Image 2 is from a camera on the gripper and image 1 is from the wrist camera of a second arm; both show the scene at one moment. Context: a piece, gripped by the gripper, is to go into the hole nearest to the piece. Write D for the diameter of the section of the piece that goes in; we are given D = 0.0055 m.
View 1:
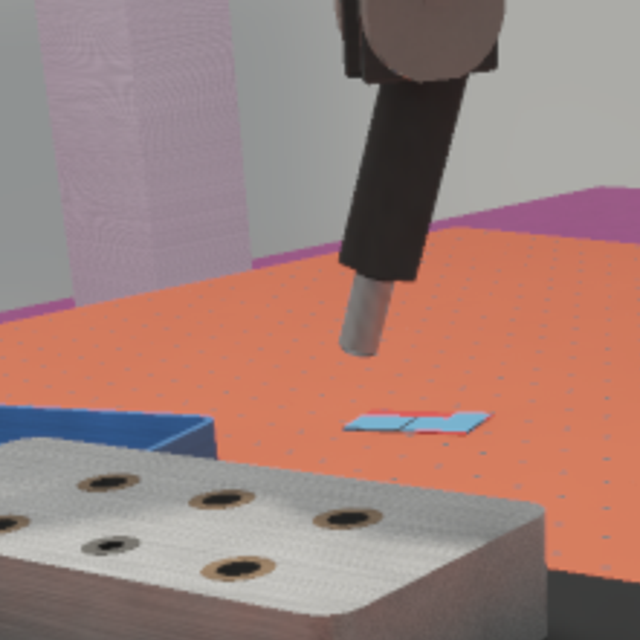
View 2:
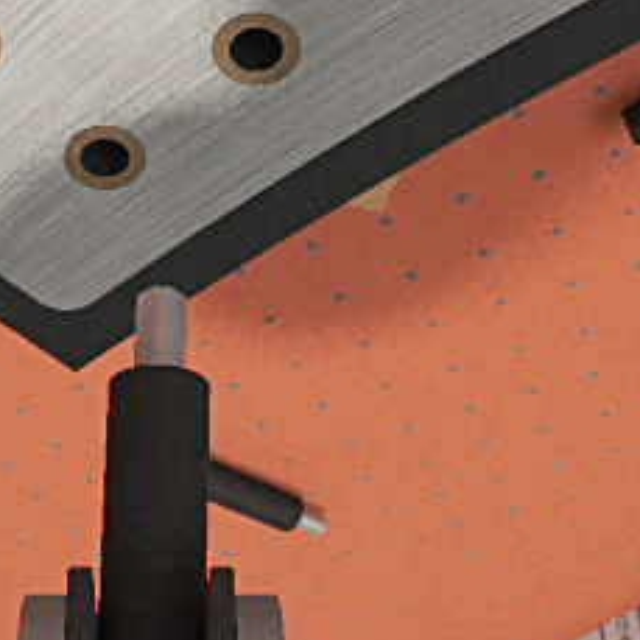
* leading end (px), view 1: (356, 353)
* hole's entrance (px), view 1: (348, 518)
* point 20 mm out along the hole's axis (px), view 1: (337, 370)
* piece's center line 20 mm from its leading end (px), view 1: (394, 200)
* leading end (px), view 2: (162, 294)
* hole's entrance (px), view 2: (104, 158)
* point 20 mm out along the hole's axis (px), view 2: (99, 267)
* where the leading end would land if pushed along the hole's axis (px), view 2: (161, 181)
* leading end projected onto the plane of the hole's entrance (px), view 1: (365, 502)
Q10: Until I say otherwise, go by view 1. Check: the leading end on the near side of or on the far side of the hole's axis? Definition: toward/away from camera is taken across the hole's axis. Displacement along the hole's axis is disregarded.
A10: far side
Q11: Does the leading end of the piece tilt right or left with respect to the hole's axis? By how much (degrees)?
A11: 18° left
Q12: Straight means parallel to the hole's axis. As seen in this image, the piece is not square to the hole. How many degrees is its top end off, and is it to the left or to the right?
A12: 18 degrees, to the right
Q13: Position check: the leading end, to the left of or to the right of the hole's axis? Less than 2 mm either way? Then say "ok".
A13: right
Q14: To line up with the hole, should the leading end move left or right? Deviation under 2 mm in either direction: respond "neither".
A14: left
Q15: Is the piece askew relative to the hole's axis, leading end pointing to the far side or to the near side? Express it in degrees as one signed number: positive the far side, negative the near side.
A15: -1
